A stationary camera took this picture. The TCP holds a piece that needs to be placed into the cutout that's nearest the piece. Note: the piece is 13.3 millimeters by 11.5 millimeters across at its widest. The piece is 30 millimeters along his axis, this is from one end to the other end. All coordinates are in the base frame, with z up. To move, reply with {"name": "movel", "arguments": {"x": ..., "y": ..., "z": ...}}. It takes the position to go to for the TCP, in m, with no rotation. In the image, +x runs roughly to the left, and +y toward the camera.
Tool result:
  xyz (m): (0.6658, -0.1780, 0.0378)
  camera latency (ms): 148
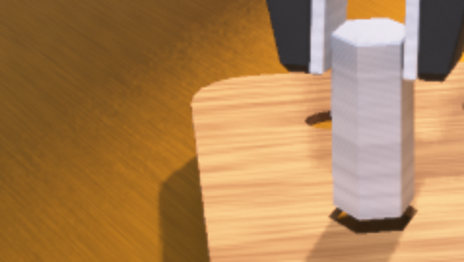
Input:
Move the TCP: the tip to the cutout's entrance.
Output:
{"name": "movel", "arguments": {"x": 0.6658, "y": -0.1779, "z": 0.0360}}

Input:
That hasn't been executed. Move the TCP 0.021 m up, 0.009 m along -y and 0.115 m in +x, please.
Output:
{"name": "movel", "arguments": {"x": 0.7808, "y": -0.1870, "z": 0.0588}}
